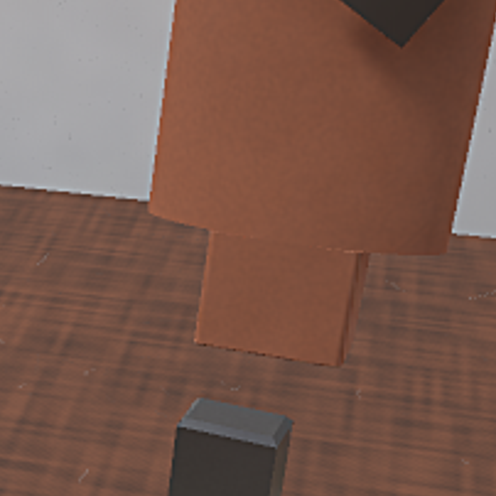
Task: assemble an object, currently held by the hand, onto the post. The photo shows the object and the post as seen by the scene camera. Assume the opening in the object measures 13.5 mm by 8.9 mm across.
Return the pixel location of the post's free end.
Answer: [236, 416]
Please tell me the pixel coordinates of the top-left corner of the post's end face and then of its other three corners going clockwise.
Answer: [201, 397], [285, 415], [272, 436], [186, 417]
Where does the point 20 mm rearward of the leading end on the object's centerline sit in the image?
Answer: [301, 180]
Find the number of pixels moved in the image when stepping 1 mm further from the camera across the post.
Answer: 3.4
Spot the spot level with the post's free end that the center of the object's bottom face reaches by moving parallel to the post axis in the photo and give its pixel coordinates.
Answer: [261, 428]
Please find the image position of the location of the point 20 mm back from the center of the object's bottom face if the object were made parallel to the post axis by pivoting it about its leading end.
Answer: [298, 185]
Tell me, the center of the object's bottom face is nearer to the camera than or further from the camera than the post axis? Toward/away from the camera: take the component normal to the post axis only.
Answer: Nearer
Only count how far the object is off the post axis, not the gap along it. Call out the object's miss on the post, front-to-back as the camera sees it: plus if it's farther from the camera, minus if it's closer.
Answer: -2.4 mm
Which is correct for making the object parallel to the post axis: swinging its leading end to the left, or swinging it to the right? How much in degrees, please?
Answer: 1° right
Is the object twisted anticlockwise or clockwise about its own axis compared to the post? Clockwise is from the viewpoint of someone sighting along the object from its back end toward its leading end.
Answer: Anticlockwise
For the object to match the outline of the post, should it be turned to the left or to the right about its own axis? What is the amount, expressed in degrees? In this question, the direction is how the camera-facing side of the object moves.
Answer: 4° left
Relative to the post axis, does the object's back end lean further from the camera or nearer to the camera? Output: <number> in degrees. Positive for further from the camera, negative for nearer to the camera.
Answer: 6
